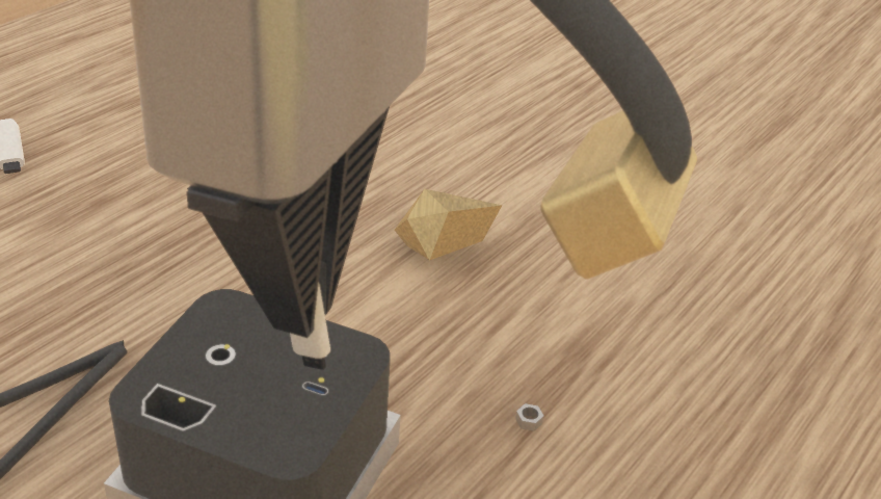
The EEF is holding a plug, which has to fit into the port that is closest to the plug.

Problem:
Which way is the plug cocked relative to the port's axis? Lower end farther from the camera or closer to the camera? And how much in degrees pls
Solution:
Closer, 4°
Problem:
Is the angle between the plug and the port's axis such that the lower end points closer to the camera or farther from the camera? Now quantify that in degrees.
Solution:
Closer, 4°
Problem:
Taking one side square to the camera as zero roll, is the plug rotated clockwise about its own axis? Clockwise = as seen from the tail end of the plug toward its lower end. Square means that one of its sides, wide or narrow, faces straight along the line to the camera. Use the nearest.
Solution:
Yes
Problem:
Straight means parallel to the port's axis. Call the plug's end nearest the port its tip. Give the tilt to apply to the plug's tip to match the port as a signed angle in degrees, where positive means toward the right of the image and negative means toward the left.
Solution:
-8°
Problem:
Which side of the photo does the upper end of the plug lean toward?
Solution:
The left.
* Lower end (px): [314, 366]
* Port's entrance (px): [315, 388]
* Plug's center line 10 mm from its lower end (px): [310, 343]
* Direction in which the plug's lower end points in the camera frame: [0.07, 0.81, 0.58]
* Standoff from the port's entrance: 11 mm
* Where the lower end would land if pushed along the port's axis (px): [315, 388]
